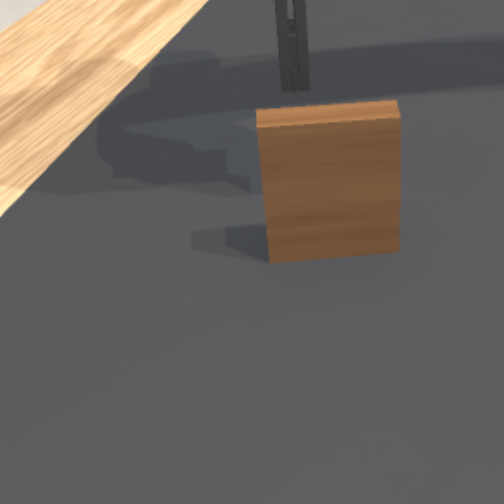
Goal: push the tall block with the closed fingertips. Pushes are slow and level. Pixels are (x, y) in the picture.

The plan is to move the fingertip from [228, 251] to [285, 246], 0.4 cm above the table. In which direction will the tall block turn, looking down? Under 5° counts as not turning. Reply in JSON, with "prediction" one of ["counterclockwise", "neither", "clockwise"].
{"prediction": "neither"}
